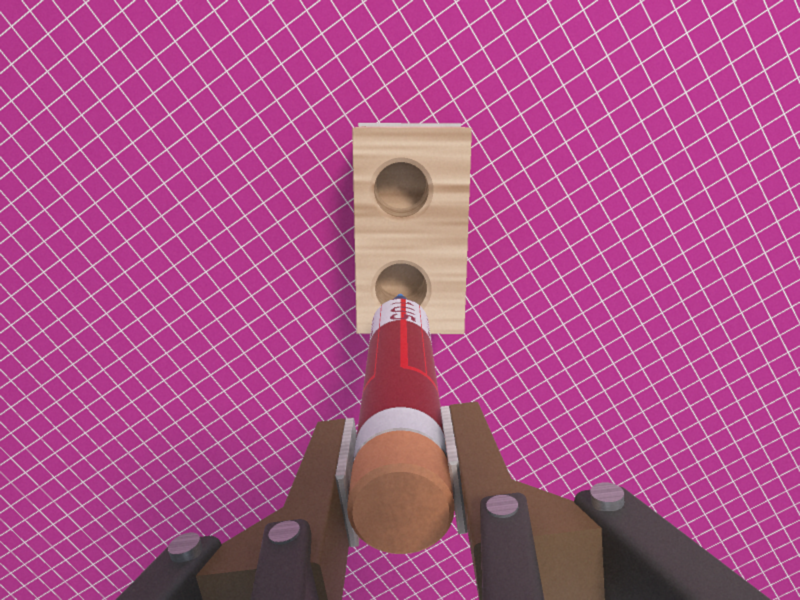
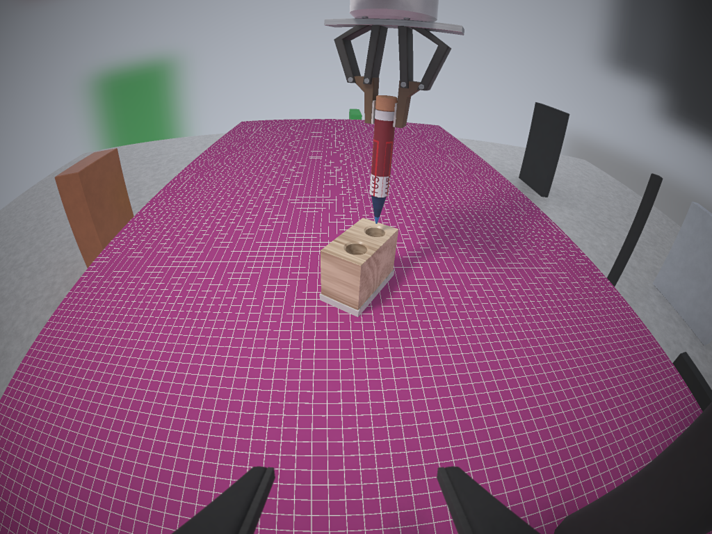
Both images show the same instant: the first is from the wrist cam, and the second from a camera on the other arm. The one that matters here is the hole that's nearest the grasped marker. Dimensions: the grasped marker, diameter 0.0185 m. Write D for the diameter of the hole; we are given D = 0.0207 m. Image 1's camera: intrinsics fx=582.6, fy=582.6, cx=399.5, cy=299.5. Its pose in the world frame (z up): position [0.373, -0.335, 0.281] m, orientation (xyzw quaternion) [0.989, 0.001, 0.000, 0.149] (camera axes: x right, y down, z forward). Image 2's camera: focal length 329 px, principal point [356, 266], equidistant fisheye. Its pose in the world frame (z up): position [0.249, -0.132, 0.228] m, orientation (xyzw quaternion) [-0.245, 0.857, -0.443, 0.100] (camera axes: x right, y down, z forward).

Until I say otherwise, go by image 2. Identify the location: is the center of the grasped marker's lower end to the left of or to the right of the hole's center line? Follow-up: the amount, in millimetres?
0.2 mm right

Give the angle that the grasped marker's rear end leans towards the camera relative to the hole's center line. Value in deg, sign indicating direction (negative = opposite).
0

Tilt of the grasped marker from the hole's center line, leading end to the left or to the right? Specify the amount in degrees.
0°

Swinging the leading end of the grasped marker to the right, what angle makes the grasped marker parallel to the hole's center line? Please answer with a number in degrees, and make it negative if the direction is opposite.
0
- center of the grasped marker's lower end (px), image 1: [400, 296]
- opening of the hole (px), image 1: [401, 289]
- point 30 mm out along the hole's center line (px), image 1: [401, 314]
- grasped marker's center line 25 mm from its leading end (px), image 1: [400, 317]
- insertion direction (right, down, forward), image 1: [0.00, -0.30, 0.96]
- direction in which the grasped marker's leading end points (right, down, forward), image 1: [0.00, -0.30, 0.95]
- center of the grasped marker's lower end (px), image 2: [376, 223]
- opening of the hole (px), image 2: [375, 231]
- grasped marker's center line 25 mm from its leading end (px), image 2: [378, 200]
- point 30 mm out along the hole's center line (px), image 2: [377, 204]
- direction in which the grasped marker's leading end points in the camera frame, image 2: [-0.05, 0.81, 0.58]
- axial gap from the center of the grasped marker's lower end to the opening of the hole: 9.2 mm
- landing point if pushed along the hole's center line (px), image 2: [375, 231]
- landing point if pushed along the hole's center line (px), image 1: [400, 289]
